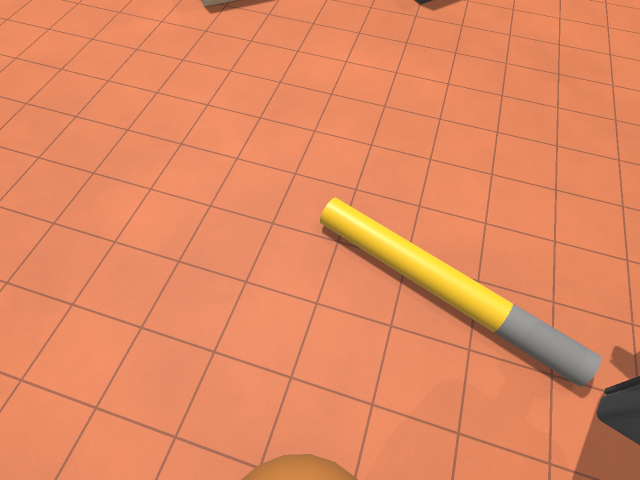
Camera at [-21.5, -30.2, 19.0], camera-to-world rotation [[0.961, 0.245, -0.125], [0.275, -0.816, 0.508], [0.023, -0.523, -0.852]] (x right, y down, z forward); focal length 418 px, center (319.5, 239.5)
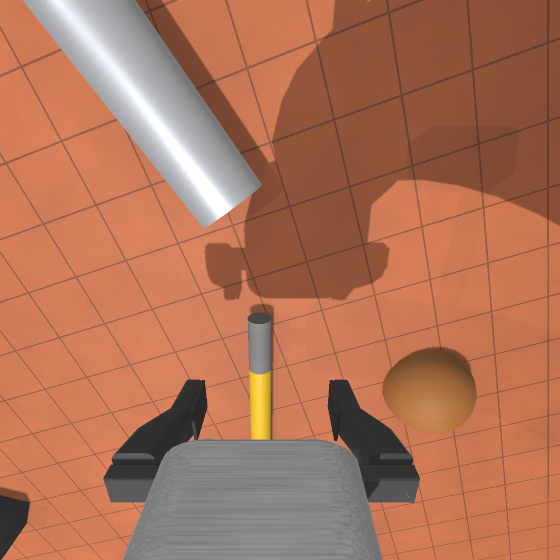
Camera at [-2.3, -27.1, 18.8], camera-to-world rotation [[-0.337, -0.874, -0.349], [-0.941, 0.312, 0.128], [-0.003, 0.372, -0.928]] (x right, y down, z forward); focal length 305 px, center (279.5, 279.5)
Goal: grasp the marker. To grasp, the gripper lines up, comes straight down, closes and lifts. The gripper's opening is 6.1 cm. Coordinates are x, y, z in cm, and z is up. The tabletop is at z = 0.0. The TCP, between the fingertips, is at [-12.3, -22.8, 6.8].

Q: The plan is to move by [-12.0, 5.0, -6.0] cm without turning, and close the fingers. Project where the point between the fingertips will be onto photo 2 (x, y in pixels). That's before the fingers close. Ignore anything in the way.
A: [264, 464]

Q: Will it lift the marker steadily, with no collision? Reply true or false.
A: true

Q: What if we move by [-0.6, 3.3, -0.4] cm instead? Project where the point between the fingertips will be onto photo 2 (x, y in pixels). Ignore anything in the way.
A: [213, 411]

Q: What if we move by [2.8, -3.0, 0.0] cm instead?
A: [306, 330]

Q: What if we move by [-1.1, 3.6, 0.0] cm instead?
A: [210, 426]

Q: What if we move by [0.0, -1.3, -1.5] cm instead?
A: [290, 366]

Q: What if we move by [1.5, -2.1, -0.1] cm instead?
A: [298, 357]

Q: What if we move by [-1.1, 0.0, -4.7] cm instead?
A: [276, 353]

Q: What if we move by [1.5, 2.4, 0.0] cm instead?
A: [210, 383]

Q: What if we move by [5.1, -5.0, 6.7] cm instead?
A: [389, 376]
